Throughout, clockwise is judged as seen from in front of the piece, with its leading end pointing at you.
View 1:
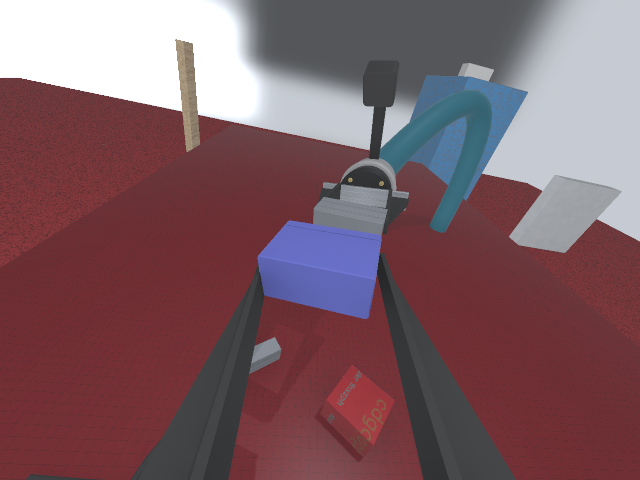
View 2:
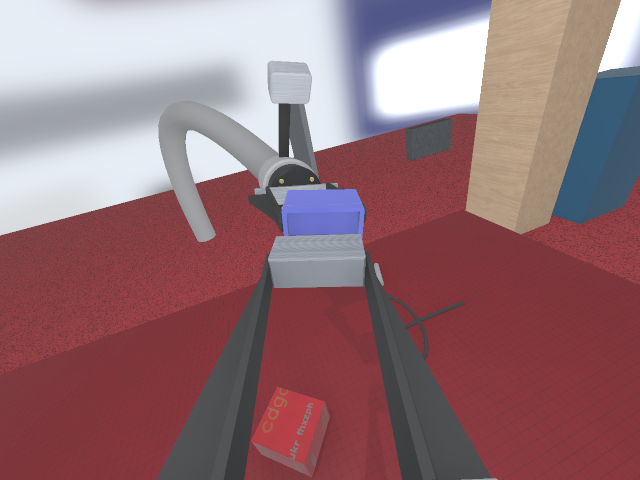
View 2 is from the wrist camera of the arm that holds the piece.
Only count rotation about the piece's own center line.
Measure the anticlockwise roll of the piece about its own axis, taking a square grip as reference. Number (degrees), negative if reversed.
-2
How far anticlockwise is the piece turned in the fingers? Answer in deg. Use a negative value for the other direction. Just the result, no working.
-2
